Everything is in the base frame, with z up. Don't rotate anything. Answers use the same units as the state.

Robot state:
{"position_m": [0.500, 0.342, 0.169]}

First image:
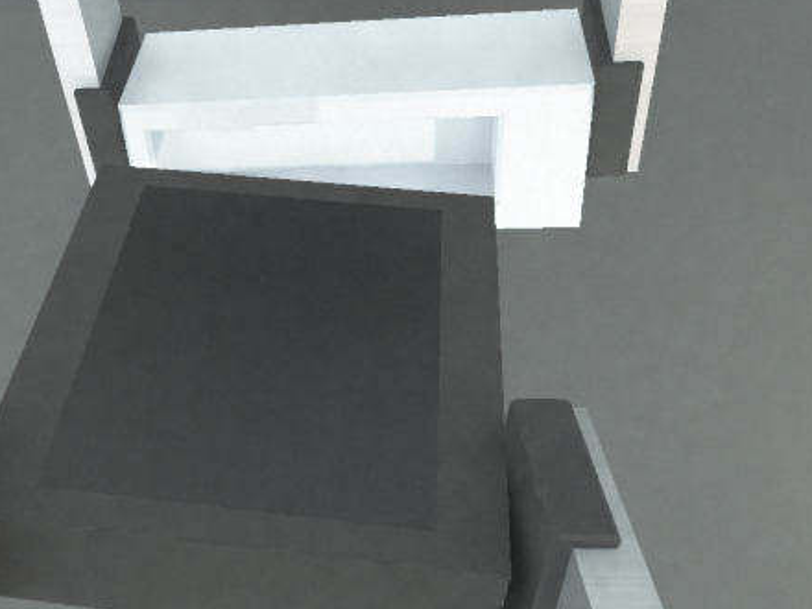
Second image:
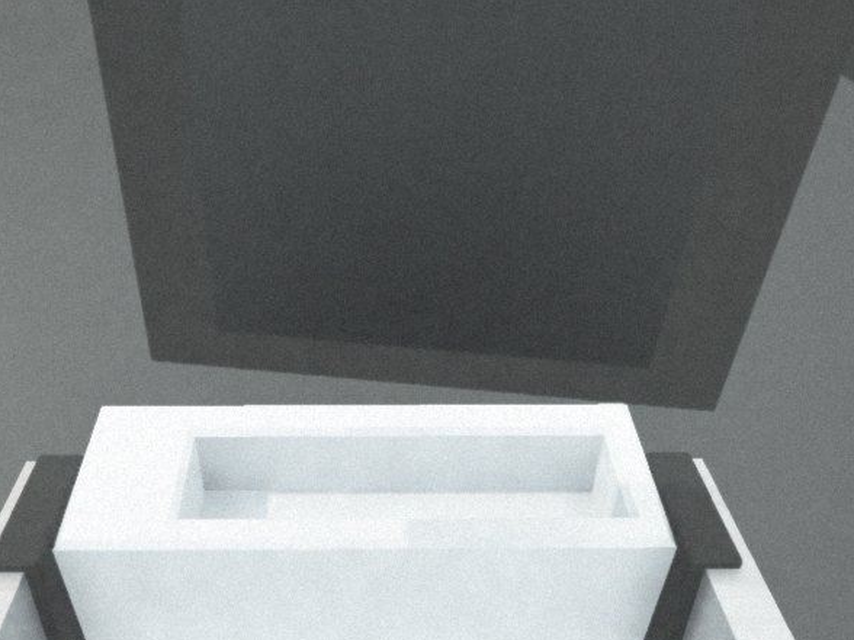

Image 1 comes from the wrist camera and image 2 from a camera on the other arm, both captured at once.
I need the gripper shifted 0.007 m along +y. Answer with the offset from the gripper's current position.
[0.000, 0.007, 0.000]
